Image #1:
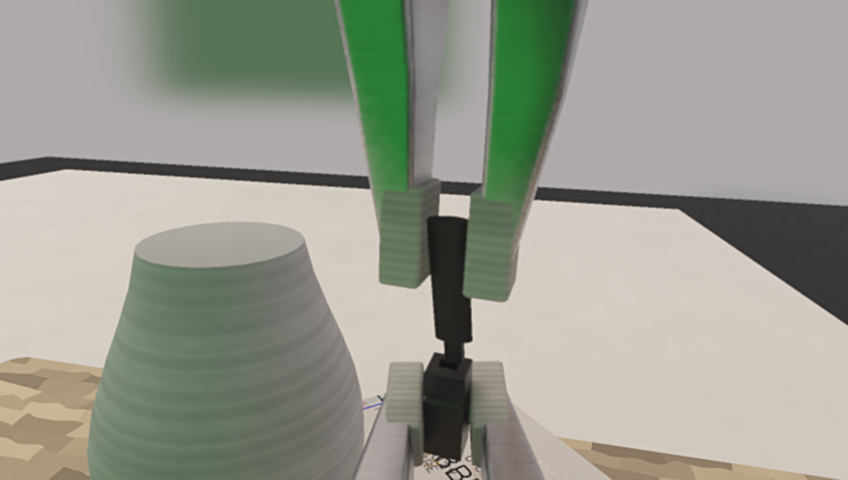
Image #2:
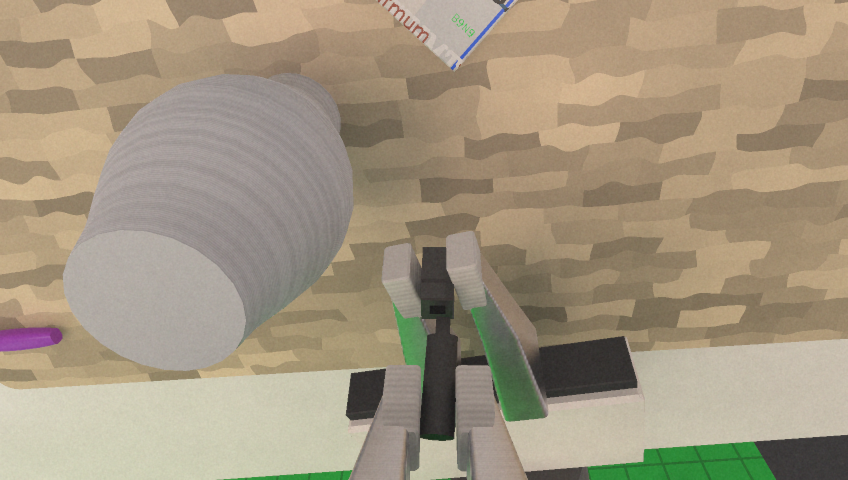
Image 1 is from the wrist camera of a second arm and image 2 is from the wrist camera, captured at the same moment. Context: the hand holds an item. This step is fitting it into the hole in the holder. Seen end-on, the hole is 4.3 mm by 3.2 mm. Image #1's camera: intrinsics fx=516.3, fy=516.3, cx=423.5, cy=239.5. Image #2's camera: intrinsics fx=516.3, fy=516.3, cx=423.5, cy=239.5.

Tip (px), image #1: (454, 359)
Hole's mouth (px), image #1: (448, 364)
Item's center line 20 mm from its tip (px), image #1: (450, 278)
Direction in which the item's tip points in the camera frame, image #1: [0.07, 0.89, 0.45]
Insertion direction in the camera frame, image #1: [-0.01, 0.93, 0.37]
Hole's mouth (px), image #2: (437, 309)
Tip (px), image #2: (443, 319)
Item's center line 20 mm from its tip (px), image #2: (439, 386)
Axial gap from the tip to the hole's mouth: 2 mm
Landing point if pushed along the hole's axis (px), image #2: (443, 313)
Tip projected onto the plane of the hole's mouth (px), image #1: (454, 369)
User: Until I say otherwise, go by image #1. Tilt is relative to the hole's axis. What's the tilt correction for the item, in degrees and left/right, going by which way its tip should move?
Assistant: 4° left
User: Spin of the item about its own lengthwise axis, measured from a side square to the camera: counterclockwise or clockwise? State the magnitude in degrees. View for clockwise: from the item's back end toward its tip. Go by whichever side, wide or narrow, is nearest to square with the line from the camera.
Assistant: 16 deg clockwise
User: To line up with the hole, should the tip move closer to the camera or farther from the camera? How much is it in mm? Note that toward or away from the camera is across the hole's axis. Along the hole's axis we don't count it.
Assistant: 2 mm farther
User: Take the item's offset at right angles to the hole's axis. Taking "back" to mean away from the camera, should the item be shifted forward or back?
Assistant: back
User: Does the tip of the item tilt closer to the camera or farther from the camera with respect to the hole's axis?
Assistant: Farther
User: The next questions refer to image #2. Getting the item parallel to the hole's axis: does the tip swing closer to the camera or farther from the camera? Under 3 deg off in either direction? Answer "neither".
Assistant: Farther
